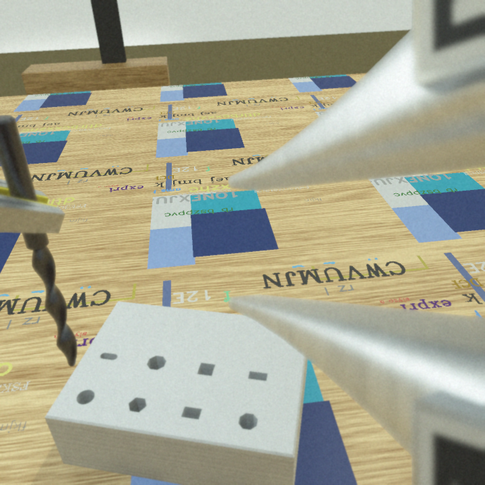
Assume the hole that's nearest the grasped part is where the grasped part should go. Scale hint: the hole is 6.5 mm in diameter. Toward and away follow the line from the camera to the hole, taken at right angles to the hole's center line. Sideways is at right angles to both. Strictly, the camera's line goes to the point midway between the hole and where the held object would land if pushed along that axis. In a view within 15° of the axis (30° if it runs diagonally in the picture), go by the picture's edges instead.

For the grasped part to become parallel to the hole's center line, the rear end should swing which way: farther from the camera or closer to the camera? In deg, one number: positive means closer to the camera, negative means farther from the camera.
1
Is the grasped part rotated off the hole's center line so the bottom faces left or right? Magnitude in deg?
left, 1°
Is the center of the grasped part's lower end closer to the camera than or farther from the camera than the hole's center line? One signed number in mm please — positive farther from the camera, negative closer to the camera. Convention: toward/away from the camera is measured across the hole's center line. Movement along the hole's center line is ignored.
-1.0
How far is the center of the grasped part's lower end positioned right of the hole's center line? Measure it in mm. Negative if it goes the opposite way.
-0.6
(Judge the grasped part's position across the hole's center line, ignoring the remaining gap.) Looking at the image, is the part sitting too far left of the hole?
Yes
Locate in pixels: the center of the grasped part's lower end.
(71, 360)
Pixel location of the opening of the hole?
(85, 396)
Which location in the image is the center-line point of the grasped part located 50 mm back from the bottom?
(34, 232)
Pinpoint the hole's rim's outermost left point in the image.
(76, 400)
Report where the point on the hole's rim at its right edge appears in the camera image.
(94, 393)
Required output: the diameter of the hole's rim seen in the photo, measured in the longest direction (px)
19 px
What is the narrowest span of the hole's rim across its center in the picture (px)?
13 px
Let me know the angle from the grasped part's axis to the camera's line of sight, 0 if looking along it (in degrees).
48°
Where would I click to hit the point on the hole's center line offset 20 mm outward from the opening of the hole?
(73, 358)
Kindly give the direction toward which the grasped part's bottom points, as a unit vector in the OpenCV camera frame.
[0.02, 0.85, 0.52]
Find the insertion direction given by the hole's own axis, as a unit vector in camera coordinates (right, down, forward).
[0.03, 0.84, 0.55]
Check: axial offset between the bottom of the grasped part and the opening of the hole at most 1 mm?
no
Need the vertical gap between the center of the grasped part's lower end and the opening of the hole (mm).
20.3 mm
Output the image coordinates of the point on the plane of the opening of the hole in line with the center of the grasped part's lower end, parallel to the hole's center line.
(84, 399)
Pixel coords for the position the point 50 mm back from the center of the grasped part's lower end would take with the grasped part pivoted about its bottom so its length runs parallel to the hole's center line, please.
(30, 235)
